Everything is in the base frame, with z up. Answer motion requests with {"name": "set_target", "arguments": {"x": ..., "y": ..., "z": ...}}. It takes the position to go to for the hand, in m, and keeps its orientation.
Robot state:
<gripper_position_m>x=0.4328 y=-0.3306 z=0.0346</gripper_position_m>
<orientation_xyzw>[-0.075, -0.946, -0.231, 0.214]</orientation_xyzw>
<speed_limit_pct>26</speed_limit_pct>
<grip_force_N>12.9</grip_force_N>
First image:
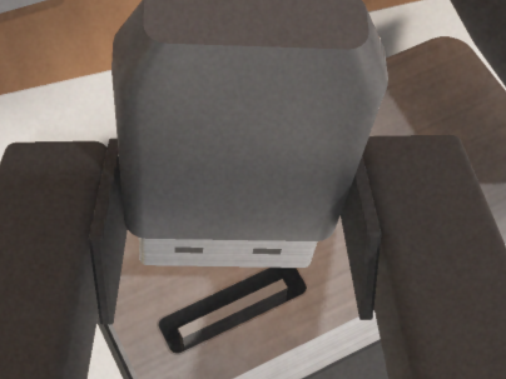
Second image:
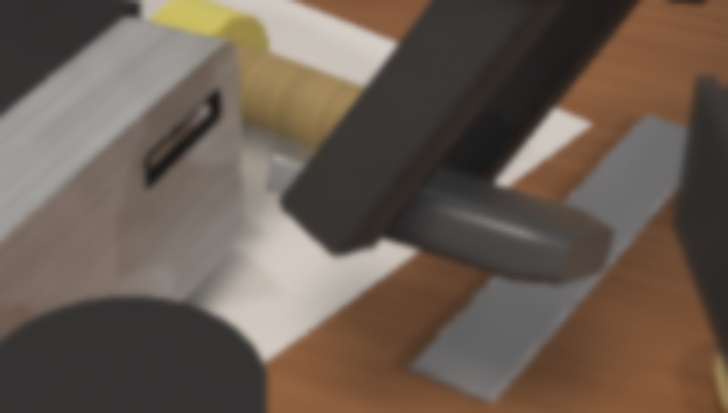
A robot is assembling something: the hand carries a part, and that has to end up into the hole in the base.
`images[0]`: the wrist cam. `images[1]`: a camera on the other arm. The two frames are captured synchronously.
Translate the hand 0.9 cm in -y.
{"name": "set_target", "arguments": {"x": 0.4328, "y": -0.3396, "z": 0.0346}}
